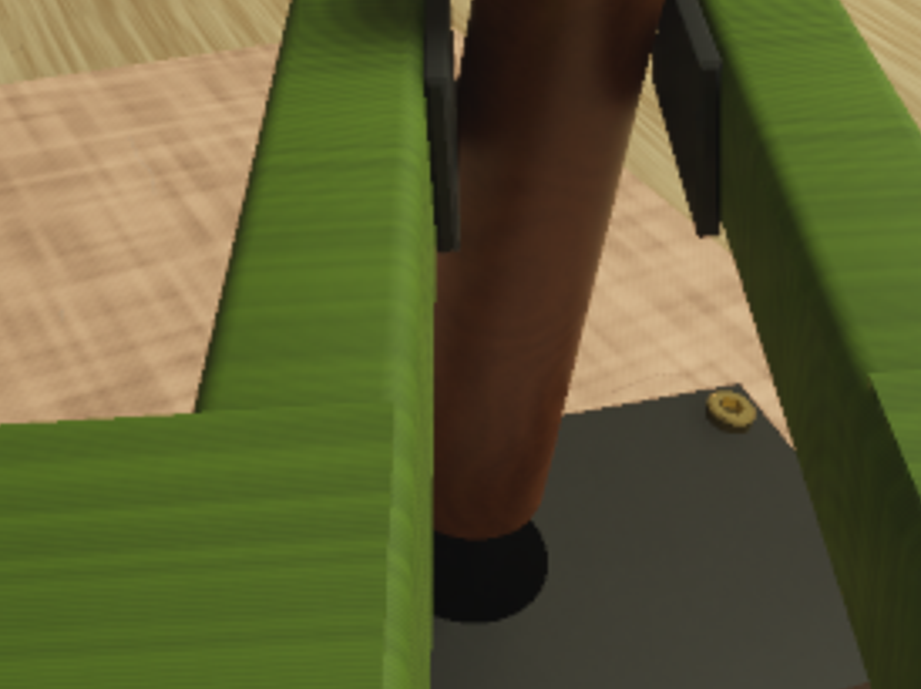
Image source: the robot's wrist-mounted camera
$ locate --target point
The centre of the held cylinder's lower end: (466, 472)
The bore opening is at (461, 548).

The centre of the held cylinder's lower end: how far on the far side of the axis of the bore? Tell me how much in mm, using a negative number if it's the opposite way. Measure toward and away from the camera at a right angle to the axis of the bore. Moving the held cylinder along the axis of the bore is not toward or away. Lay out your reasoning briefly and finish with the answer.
Bottom at (466, 472), bore at (461, 548)
Gap along the axis ≈ 10.6 mm
Pushed straight in, it lands at (451, 545)
Its miss has a component of 0.7 px further from the camera
Scale that way ≈ 6.91 px/mm
Offset = 0.7 / 6.91 = 0.1 mm
So: +0.1

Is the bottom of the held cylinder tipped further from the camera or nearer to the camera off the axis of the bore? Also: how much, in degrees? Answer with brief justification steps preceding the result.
Bottom at (466, 472)
50 mm back along its center line: (546, 93)
If it were straight, that would be at (550, 75)
The difference has a component of 16.6 px nearer to the camera
At about 4.8 px/mm, that's 16.6 / 4.8 = 3.5 mm
Its rear end leans asin(3.5 / 50) = 4° that way, so its bottom points further from the camera
So: 4° further
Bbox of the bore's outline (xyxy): [375, 482, 548, 622]
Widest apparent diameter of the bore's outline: 177 px
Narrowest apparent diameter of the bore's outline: 136 px
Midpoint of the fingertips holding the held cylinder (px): (551, 15)
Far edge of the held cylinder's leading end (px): (479, 415)
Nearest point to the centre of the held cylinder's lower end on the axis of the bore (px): (477, 476)
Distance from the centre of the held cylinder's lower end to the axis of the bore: 1.3 mm
